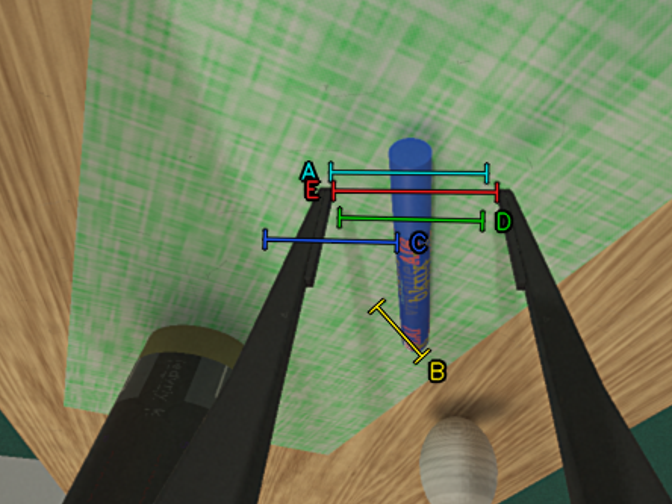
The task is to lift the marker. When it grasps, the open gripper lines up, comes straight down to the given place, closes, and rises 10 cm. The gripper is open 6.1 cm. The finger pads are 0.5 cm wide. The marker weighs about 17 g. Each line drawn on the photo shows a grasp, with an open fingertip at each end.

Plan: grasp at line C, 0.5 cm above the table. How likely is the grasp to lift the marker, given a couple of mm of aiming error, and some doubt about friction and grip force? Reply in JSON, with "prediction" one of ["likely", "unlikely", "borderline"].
{"prediction": "unlikely"}
